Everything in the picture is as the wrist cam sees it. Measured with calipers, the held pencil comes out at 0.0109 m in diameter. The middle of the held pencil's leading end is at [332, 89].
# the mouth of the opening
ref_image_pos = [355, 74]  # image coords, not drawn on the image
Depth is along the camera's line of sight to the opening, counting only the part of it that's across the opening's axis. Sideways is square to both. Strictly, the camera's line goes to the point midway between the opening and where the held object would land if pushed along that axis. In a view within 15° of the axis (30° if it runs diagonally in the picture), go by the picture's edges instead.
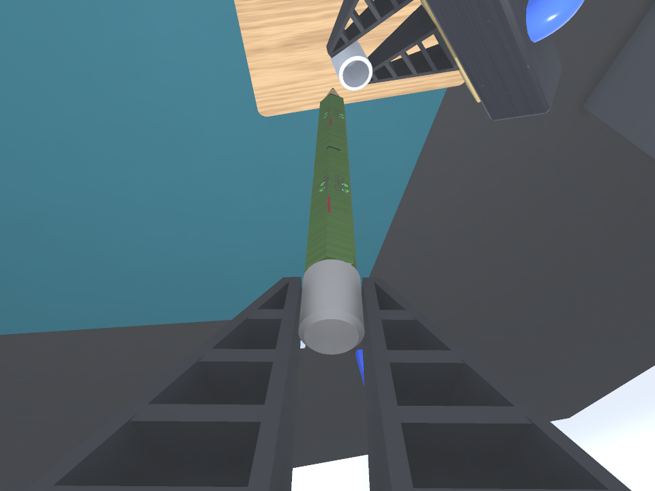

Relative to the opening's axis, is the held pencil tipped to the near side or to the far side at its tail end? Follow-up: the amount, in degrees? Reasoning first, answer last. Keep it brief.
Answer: Leading end at [332, 89]
50 mm back along its center line: [332, 128]
If it were straight, that would be at [356, 151]
The difference has a component of 28.8 px to the near side
At about 2.28 px/mm, that's 28.8 / 2.28 = 12.6 mm
Its tail end leans asin(12.6 / 50) = 15° that way, so its leading end points to the far side
=> near side, 15°
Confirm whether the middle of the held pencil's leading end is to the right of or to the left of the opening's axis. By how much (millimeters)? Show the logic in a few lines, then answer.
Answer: Leading end at [332, 89], opening at [355, 74]
Gap along the axis ≈ 12.3 mm
Pushed straight in, it lands at [328, 76]
Its miss has a component of 26.5 px left
Scale that way ≈ 2.11 px/mm
Offset = 26.5 / 2.11 = 12.6 mm
=> left, 12.6 mm
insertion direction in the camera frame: [-0.18, -0.74, 0.65]
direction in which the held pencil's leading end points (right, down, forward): [0.01, -0.61, 0.79]
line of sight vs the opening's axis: 28°
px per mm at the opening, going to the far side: 1.9
